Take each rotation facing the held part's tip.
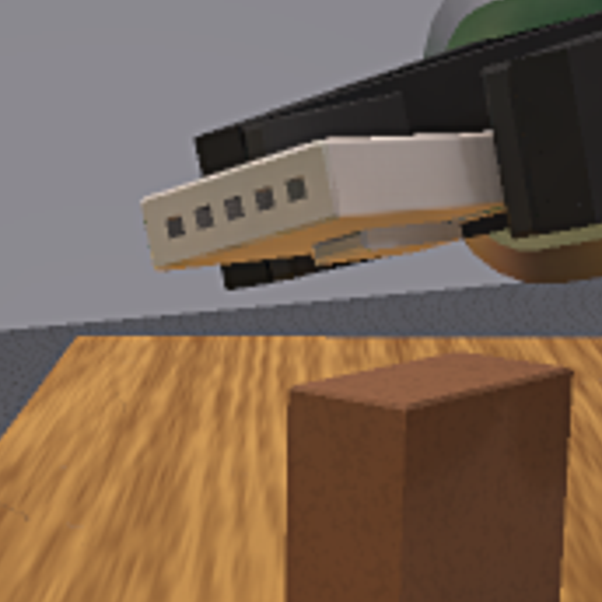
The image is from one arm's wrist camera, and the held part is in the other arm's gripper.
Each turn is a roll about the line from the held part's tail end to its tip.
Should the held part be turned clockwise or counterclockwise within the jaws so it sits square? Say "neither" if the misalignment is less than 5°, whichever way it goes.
neither
